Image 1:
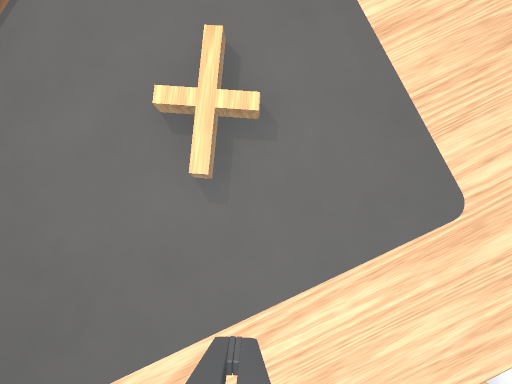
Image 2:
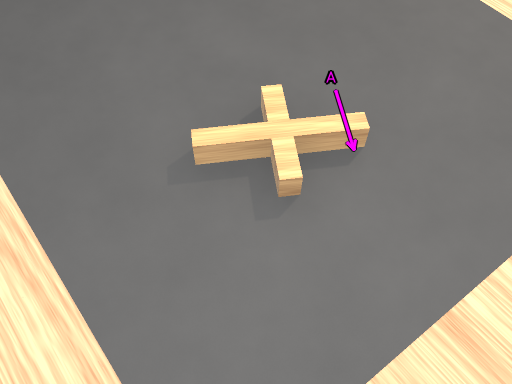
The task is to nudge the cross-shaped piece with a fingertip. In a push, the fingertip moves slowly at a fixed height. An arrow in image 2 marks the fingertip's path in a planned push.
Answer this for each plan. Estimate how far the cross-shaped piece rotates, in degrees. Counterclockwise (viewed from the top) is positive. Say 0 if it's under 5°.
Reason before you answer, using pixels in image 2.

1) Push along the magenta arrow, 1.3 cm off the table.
Center of mass: (279, 138)
Path: (335, 91) to (353, 149)
Looking along the push, its line passes 5.0 cm left of the center of mass.
Pushing on the left turns it clockwise.
Answer: -30
